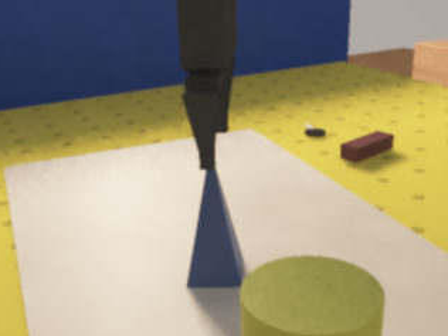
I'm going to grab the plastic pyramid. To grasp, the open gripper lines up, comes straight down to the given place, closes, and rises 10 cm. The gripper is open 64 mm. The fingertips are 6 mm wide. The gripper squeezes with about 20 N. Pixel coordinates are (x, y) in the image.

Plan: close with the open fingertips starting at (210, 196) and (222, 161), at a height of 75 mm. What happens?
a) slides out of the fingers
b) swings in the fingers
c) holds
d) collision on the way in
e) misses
c
